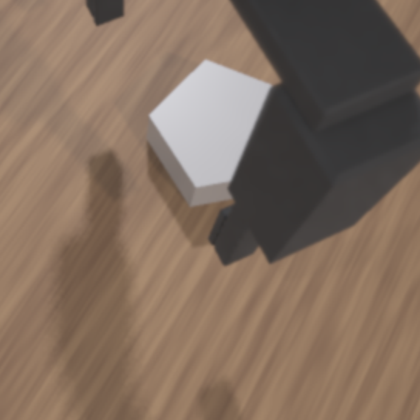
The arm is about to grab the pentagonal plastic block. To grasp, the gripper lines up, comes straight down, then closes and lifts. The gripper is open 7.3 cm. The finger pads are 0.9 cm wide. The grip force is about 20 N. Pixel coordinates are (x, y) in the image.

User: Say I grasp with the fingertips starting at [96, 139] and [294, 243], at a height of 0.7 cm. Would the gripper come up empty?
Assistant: Yes.
